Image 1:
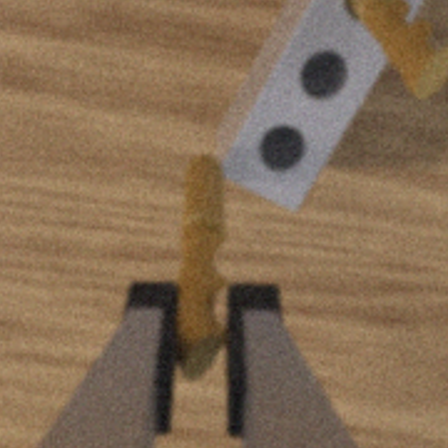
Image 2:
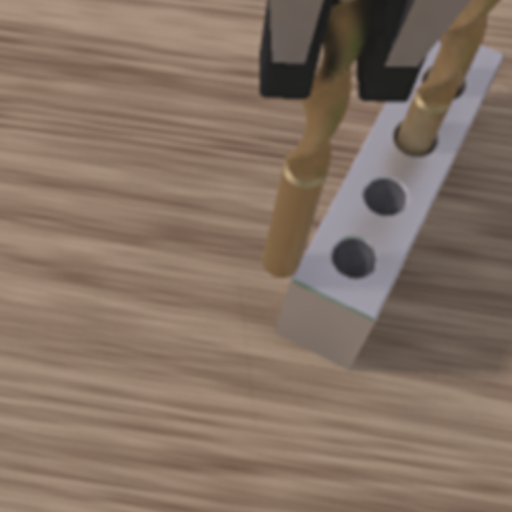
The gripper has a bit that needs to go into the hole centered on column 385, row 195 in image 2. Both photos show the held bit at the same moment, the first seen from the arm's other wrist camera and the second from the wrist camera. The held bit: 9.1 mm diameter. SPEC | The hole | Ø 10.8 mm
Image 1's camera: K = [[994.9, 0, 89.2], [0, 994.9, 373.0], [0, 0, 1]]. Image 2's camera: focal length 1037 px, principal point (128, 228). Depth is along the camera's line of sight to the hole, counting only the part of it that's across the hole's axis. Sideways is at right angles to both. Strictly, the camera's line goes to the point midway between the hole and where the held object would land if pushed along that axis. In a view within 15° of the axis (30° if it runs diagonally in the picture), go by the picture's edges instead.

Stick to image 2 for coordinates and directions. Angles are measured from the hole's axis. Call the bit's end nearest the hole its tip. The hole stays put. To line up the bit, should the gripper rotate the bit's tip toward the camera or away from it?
Rotate the tip 2° away from the camera.

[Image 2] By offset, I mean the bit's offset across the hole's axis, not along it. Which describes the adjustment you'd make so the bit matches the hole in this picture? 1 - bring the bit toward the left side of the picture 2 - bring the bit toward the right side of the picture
2

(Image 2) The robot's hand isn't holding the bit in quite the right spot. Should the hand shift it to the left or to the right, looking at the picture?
It should shift it to the right.

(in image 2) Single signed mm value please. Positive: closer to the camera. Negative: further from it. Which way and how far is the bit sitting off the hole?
29.2

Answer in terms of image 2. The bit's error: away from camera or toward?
Toward the camera.

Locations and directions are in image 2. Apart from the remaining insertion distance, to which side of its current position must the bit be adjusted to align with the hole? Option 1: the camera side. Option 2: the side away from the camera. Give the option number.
2
